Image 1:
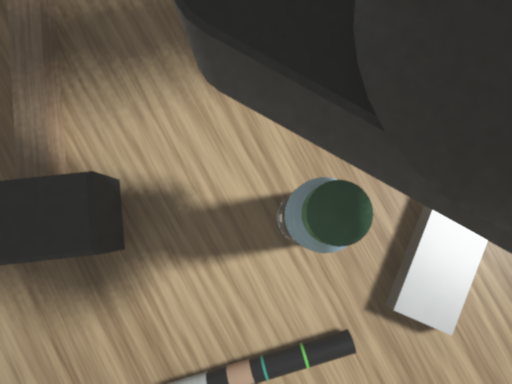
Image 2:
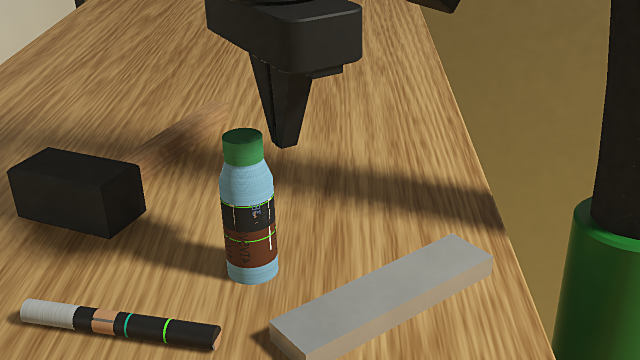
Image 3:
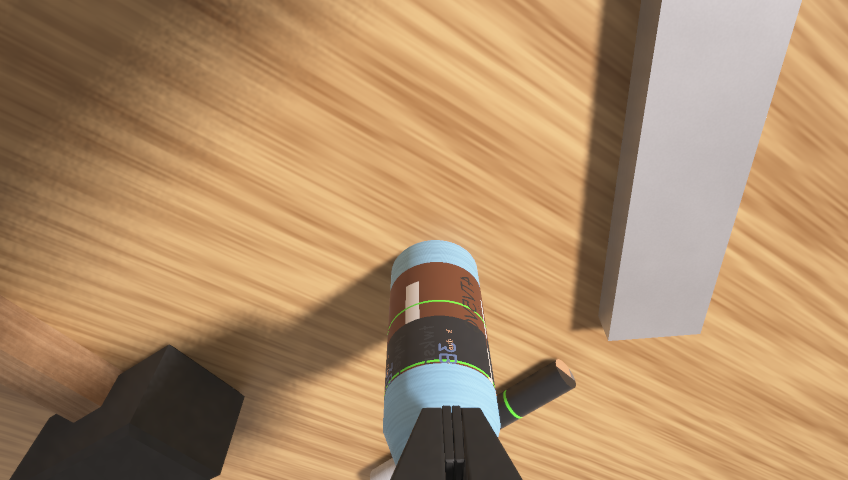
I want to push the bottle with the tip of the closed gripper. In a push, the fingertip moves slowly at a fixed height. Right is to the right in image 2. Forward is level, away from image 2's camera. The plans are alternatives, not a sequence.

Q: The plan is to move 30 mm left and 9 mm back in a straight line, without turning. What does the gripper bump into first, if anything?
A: The bottle

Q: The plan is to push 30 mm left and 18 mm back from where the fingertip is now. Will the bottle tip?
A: Yes.

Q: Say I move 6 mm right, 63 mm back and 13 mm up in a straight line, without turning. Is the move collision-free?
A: Yes.

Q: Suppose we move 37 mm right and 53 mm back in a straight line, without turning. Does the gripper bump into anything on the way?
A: No.
